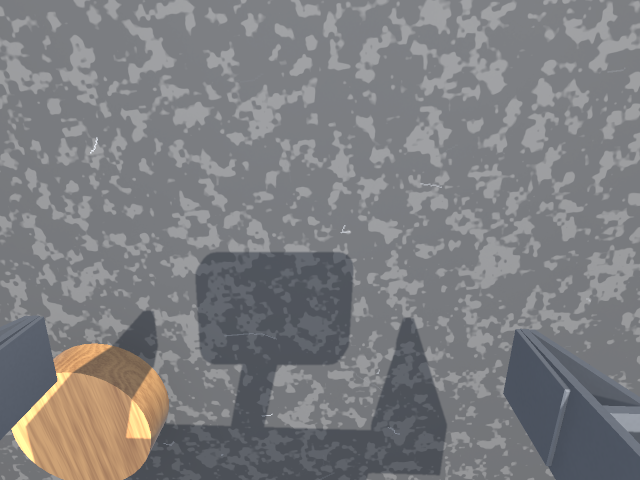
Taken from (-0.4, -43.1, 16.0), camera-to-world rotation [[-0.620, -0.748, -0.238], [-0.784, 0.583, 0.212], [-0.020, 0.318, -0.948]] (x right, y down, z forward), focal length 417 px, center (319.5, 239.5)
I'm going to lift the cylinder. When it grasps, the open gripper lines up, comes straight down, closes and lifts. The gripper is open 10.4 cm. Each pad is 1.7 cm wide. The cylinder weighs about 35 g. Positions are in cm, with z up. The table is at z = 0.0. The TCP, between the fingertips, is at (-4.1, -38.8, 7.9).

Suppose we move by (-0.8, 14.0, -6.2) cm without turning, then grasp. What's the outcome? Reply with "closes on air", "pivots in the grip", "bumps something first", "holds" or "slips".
holds
